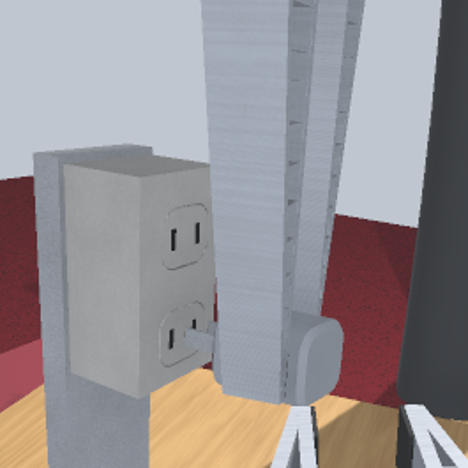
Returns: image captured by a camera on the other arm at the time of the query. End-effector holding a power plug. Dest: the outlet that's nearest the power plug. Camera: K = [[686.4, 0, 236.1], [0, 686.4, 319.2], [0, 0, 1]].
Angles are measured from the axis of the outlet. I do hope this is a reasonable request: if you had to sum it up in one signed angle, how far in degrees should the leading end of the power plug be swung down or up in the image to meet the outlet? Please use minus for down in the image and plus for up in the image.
+3°
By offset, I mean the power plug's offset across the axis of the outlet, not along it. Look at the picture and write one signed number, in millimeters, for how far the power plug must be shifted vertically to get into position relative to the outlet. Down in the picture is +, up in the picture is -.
+1.8 mm
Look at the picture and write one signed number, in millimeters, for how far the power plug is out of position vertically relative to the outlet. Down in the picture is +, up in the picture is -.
-1.8 mm
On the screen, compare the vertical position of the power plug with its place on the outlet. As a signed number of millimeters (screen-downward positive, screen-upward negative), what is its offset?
-1.8 mm
